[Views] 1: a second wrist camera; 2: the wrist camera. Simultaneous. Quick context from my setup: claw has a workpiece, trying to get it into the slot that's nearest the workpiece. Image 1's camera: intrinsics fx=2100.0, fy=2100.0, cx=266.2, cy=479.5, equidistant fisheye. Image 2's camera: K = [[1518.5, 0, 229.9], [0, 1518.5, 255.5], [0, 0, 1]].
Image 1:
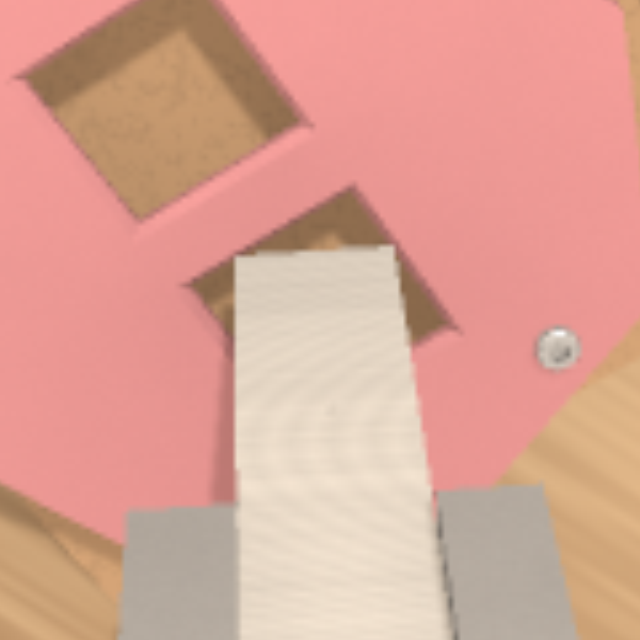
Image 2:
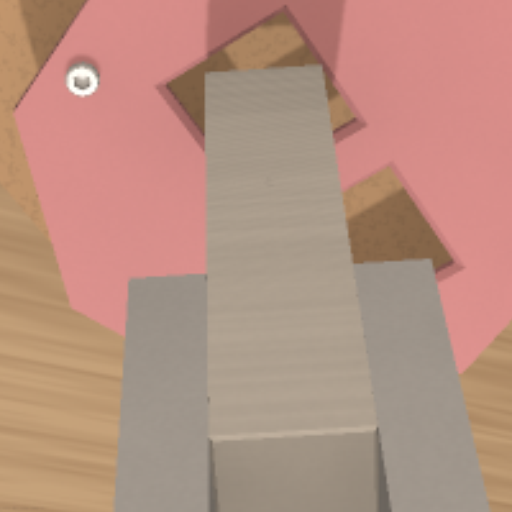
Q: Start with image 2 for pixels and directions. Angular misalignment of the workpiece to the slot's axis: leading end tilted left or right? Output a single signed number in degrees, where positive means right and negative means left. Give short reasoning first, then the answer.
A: Leading end at x=266, y=119
50 mm back along its center line: x=284, y=345
If it were straight, that would be at x=277, y=330
The difference has a component of 6.7 px right
At about 9.54 px/mm, that's 6.7 / 9.54 = 0.7 mm
Its rear end leans asin(0.7 / 50) = 1° that way, so its leading end points left
Final answer: -1

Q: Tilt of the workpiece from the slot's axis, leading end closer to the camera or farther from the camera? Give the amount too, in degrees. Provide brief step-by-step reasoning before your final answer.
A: Leading end at x=266, y=119
50 mm back along its center line: x=284, y=345
If it were straight, that would be at x=277, y=330
The difference has a component of 14.9 px farther from the camera
At about 7.88 px/mm, that's 14.9 / 7.88 = 1.9 mm
Its rear end leans asin(1.9 / 50) = 2° that way, so its leading end points closer to the camera
Final answer: closer, 2°

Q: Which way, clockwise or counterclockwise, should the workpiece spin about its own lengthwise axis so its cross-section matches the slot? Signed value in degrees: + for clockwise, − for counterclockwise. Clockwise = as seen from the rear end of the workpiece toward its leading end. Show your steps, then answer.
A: Across its leading end, its midline runs from x=208, y=123 to x=323, y=115
Matched to the slot, that would run from x=218, y=147 to x=315, y=90
So it's rolled about 30° clockwise
Final answer: -30

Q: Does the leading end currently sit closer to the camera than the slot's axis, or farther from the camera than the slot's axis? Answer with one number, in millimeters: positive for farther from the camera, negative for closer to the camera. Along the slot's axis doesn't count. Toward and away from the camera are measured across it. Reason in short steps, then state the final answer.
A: Image 2: leading end at x=266, y=119, slot at x=262, y=105
Image 1: leading end at x=317, y=319, slot at x=321, y=312
Let g be the gap along the axis, d the offset away from image 2's camera, and s the offset to the right in image 2
s ≈ 0.5 mm
In image 2 it looks 1.8 mm out along the axis: 0.43 g + 0.9 d = 1.8
In image 1 it looks 0.5 mm out along the axis: 0.52 g - 0.85 d - 0.05 s = 0.5
Solving: g = 2.4 mm, d = 0.9 mm
Final answer: 0.9
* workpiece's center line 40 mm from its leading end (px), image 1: x=337, y=559
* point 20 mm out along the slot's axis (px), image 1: x=333, y=426
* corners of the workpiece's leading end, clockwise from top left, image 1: x=233, y=254, x=393, y=244, x=398, y=381, x=244, y=391
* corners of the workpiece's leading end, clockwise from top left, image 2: x=204, y=71, x=321, y=63, x=325, y=165, x=212, y=172
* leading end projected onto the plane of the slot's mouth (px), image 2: x=265, y=111
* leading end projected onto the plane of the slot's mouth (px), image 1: x=316, y=305

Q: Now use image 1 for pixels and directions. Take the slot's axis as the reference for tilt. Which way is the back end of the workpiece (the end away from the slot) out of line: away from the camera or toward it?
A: Toward it

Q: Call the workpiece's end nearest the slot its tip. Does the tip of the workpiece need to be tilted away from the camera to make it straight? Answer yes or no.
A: no
